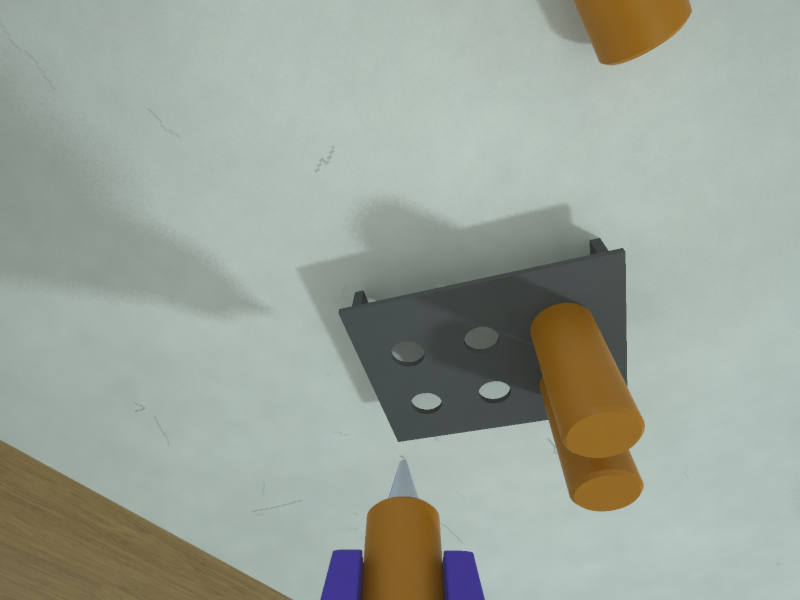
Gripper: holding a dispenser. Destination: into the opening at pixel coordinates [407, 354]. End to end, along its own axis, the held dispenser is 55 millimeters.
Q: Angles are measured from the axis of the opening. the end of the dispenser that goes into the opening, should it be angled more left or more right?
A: right
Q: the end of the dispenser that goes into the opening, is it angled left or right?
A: left
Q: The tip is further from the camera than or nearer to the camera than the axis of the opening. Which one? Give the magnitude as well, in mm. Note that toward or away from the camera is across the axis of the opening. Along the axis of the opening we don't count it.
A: further, 12.6 mm
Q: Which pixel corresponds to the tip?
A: (403, 462)
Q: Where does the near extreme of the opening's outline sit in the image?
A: (408, 341)
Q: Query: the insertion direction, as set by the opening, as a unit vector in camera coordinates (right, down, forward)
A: [0.05, -0.58, 0.81]
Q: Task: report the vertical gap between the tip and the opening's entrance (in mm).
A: 30.2 mm
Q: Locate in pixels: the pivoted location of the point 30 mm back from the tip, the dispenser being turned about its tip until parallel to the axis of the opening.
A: (397, 579)
